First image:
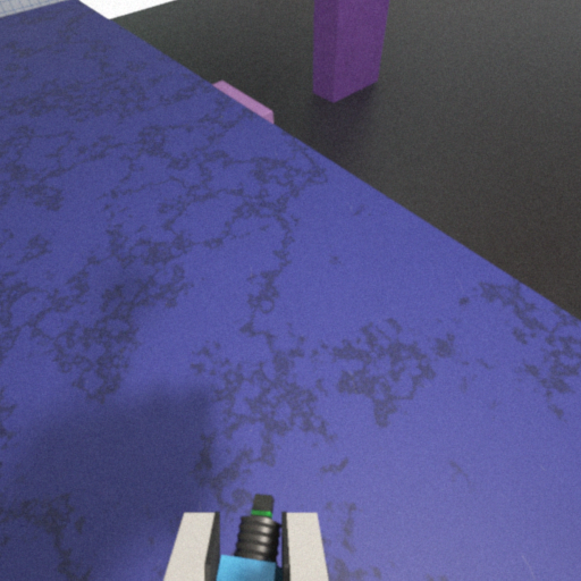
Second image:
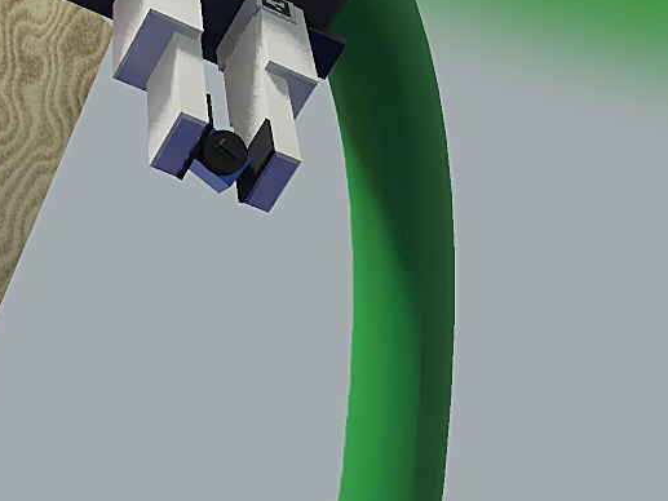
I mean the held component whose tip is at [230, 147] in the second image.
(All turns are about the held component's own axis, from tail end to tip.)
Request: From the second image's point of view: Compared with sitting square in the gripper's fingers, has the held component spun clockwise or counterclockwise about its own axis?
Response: Clockwise
